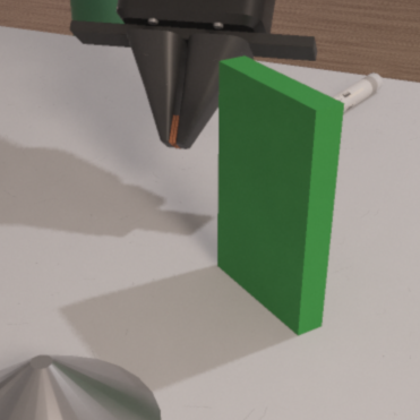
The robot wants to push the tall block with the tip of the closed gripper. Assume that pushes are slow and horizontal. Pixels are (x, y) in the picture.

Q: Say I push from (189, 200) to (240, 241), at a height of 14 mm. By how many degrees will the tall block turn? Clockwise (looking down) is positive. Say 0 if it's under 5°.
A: 0
